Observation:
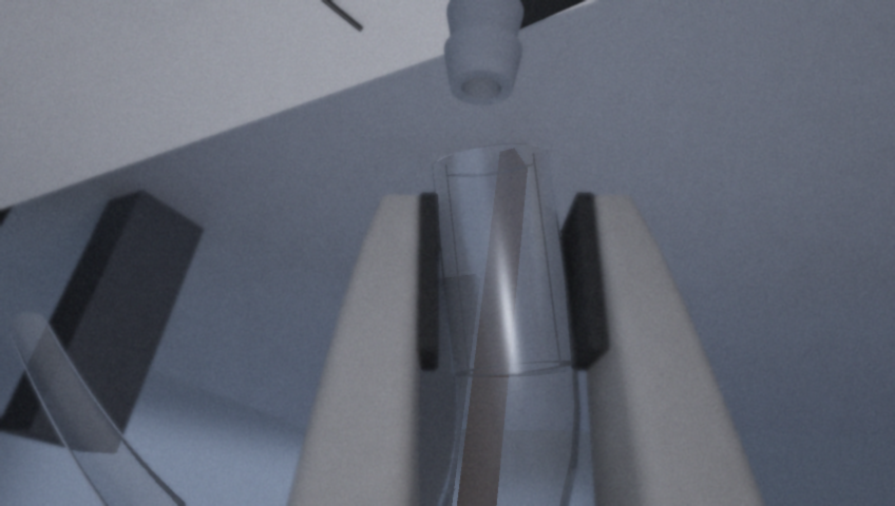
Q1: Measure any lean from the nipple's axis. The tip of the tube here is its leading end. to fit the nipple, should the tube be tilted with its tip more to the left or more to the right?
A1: right

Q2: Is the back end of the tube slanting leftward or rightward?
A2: It slants rightward.

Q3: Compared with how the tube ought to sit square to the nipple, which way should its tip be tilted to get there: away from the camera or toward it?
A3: Away from the camera

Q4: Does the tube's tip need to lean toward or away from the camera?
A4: It needs to lean away from the camera.

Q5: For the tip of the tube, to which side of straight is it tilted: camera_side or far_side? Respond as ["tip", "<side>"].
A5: ["tip", "camera_side"]

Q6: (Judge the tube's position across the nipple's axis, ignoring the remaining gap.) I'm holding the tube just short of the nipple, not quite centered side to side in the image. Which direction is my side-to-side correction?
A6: Leftward.

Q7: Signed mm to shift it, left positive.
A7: 1.5 mm

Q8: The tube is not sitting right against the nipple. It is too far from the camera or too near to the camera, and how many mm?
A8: Too near to the camera, by 1.8 mm.

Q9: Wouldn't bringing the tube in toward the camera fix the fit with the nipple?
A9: No

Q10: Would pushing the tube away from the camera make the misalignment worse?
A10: No
